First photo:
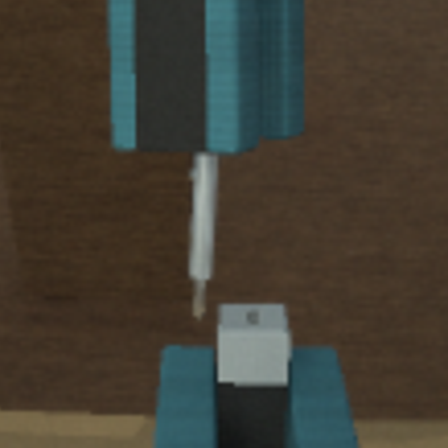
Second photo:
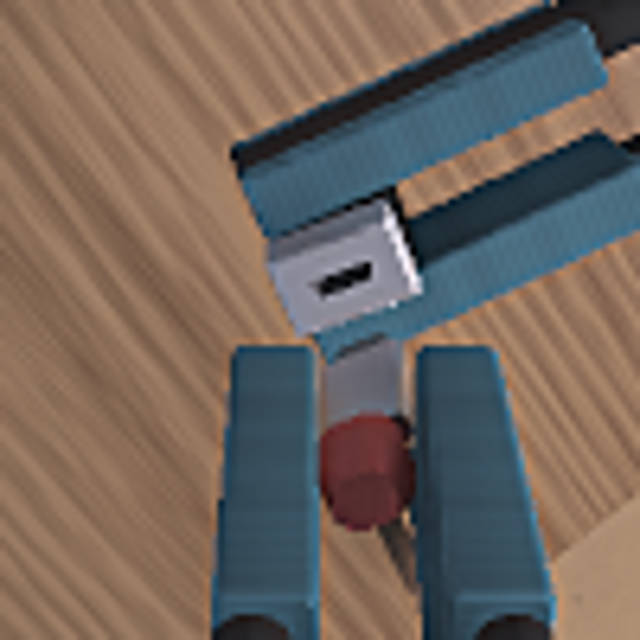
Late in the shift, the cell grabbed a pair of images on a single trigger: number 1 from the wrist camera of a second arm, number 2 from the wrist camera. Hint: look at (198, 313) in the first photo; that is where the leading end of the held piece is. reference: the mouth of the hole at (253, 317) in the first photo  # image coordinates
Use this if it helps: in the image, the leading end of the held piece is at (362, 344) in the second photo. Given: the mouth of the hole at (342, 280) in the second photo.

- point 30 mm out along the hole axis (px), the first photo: (258, 91)
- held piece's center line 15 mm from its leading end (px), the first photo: (204, 203)
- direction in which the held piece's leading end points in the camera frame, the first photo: [-0.06, 0.98, 0.20]
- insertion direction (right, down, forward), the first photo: [-0.01, 0.98, 0.20]
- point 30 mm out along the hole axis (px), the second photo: (346, 404)
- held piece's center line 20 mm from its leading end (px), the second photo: (364, 420)
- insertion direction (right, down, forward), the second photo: [0.01, -0.30, 0.95]
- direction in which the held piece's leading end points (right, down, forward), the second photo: [0.03, -0.26, 0.97]
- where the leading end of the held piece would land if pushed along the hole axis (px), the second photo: (362, 343)
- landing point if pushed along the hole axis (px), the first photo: (198, 314)
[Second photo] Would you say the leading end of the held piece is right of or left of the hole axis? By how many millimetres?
1.8 mm right
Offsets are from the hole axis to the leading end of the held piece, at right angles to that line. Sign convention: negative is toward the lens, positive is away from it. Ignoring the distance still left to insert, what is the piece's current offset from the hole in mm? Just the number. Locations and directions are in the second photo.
7.2
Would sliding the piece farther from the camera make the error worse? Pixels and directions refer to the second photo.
Yes
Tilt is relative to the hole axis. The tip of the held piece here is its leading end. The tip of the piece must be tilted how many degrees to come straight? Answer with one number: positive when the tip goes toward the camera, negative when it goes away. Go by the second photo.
+2°
